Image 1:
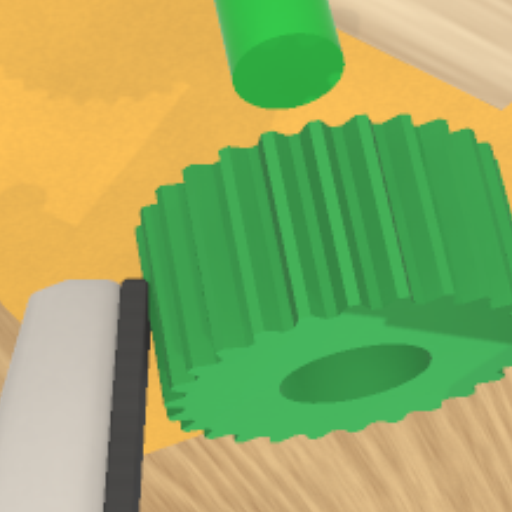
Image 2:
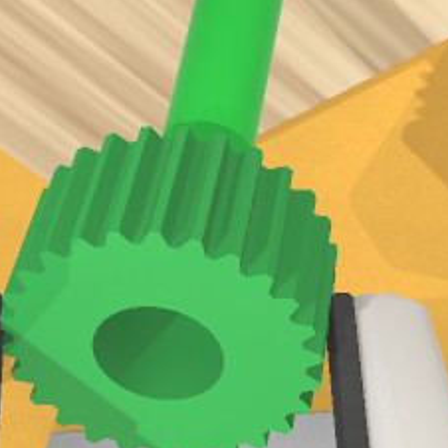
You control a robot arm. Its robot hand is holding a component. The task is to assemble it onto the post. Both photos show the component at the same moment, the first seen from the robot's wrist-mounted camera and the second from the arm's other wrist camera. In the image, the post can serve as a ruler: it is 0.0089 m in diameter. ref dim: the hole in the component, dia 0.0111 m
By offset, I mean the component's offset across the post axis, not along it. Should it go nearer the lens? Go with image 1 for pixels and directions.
Yes
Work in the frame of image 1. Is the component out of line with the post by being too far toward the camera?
No
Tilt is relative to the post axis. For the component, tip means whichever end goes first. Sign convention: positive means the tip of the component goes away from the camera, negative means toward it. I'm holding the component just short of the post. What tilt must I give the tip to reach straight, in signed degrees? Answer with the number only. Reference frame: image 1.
12
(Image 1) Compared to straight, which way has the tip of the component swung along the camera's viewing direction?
Toward the camera
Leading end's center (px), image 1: (318,203)
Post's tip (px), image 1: (288,72)
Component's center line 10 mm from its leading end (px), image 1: (345,327)
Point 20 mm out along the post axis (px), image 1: (341,281)
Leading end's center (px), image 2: (185,246)
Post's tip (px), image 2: (206,151)
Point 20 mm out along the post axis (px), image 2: (168,325)
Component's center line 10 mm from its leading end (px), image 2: (165,324)
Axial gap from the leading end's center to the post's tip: 12.1 mm
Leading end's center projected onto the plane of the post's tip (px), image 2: (207,144)
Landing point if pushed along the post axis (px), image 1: (288,81)
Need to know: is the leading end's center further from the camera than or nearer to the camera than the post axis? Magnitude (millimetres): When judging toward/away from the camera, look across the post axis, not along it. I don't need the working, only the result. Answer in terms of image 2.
Nearer, 1.1 mm
